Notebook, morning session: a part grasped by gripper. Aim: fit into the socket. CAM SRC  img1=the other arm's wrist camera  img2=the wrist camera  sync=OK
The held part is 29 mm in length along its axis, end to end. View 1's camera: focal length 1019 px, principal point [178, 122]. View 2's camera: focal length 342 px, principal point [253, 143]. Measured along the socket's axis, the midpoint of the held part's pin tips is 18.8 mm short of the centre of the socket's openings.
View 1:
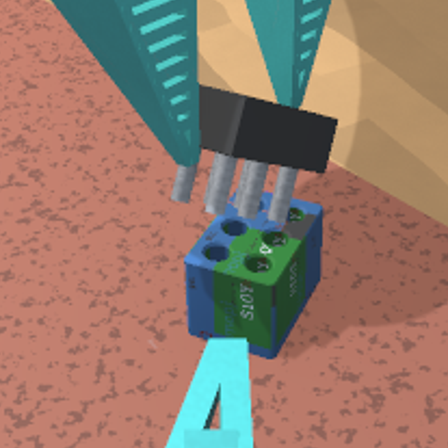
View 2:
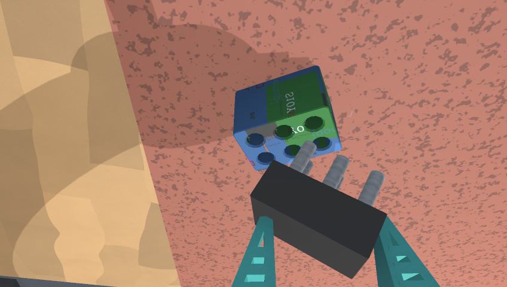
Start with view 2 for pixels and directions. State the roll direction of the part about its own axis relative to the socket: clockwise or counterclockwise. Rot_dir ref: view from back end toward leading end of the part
clockwise
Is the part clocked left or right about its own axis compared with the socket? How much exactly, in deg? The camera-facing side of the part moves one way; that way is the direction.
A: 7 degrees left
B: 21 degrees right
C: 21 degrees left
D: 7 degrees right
B
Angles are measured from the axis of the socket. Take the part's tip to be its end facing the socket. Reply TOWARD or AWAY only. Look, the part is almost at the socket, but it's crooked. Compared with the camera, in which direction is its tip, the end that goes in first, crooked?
TOWARD
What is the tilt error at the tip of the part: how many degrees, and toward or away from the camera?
3° toward the camera
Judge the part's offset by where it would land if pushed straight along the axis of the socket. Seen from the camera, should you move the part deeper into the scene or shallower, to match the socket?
Deeper
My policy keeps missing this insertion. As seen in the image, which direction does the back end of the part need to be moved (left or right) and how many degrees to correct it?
Right, 33 degrees
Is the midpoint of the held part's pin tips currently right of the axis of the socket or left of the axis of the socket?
right
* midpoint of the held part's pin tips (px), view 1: [228, 210]
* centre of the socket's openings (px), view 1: [255, 231]
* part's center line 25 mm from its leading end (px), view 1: [252, 114]
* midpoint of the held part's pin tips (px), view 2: [340, 168]
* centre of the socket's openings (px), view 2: [288, 142]
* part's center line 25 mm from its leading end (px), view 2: [308, 228]
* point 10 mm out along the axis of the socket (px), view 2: [290, 161]
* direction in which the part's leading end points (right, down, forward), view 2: [0.52, -0.73, 0.45]
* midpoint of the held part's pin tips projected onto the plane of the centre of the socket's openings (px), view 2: [331, 130]
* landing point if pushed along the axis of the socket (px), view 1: [230, 269]
